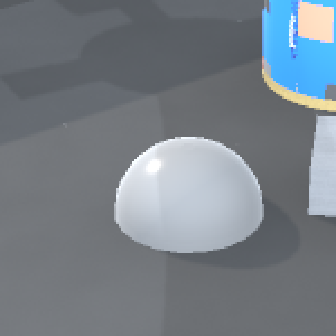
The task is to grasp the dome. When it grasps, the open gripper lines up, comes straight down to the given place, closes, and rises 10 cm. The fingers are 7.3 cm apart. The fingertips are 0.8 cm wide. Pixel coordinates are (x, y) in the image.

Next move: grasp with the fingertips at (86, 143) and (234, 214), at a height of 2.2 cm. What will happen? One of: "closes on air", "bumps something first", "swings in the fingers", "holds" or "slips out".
slips out
